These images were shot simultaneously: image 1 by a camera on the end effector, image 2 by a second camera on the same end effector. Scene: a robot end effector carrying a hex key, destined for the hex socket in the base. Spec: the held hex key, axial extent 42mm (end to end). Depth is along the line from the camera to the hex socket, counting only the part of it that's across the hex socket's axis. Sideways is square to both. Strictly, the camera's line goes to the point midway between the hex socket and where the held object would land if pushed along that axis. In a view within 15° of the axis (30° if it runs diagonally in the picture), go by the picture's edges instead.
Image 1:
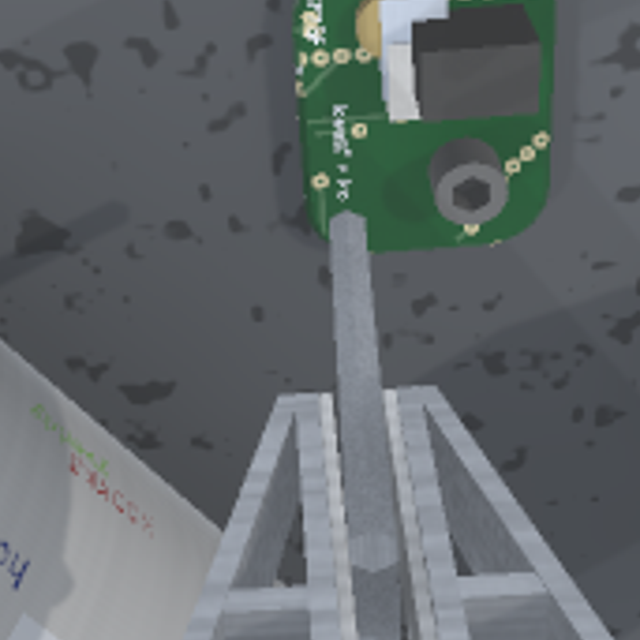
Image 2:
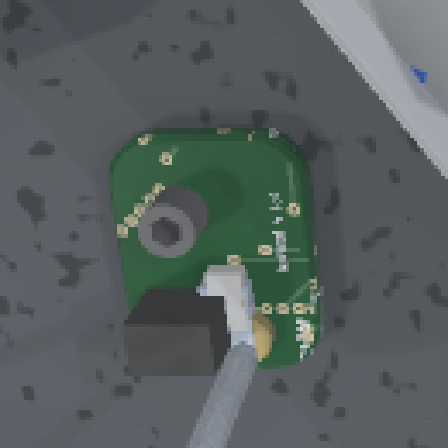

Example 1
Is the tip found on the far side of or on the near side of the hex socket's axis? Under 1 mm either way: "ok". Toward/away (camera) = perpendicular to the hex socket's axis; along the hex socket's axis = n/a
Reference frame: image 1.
Near side
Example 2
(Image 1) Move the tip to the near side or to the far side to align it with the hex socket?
Far side
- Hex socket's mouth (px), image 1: (471, 194)
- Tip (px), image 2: (244, 353)
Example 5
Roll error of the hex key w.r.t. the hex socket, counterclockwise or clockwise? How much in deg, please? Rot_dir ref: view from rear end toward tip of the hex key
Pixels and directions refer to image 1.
Unclear from this view: somewhere between 18° clockwise and 12° counterclockwise. I'd look again from closer, or from another side.
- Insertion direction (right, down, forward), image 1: [-0.01, -0.51, 0.86]
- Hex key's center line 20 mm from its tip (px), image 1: (357, 367)
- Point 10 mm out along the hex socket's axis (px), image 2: (136, 273)
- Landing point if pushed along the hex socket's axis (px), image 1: (335, 141)
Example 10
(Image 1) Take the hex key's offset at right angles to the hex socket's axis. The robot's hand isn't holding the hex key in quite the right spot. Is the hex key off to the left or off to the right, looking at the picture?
It's off to the left.
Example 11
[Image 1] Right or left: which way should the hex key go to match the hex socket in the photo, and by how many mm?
Right, 11.8 mm
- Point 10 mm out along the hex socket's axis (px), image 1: (488, 251)
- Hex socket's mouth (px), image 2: (166, 231)
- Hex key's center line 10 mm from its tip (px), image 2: (221, 410)
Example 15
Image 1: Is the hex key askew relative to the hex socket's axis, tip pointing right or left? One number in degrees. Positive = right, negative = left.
2
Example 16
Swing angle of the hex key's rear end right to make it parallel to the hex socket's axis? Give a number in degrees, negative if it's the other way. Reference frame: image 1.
2
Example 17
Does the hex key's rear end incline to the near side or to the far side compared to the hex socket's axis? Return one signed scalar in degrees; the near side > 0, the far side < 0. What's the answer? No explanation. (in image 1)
2
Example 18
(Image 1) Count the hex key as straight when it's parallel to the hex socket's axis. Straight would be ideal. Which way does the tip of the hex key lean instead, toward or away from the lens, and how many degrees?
Away from the lens, 2°
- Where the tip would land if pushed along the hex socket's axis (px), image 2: (278, 284)
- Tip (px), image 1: (347, 226)
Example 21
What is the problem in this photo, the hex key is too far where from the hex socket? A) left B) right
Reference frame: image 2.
B
